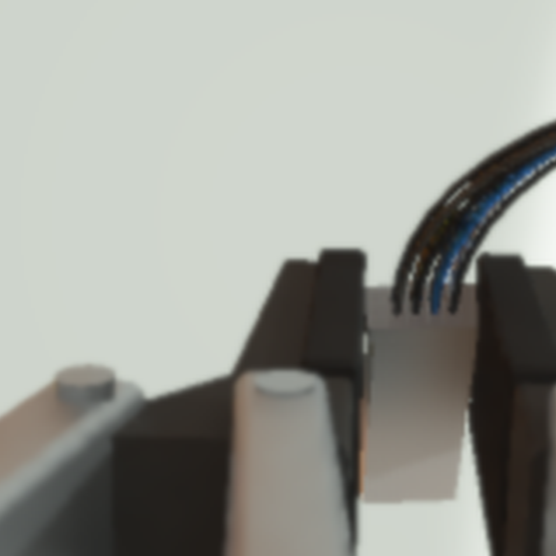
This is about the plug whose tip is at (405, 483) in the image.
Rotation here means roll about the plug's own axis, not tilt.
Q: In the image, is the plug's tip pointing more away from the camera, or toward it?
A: Away

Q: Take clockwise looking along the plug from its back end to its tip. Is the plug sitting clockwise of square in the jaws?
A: No
